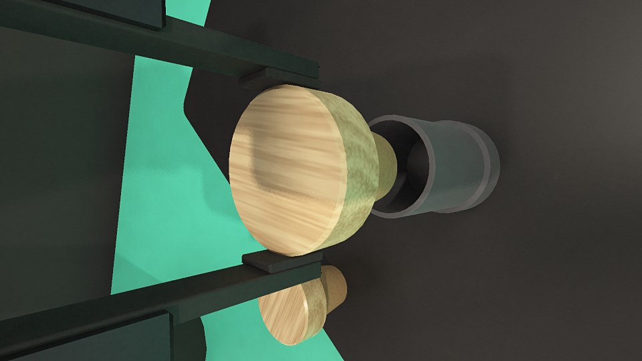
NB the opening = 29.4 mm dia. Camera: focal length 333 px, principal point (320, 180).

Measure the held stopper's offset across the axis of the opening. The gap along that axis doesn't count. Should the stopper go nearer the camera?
Yes
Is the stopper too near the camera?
No
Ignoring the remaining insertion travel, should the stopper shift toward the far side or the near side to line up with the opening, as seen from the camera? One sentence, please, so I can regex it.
It should shift toward the near side.
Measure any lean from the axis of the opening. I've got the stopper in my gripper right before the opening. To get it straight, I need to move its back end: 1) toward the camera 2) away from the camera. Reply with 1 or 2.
2
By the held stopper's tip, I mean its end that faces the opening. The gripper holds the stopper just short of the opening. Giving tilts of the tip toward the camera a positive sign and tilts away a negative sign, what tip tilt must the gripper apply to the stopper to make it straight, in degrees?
+4°
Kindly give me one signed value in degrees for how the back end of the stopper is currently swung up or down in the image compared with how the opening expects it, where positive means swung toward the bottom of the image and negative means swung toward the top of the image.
+2°
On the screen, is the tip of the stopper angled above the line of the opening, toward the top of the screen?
Yes
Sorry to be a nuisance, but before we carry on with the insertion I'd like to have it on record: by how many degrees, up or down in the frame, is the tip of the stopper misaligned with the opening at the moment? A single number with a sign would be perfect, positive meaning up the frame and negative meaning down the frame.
+2°
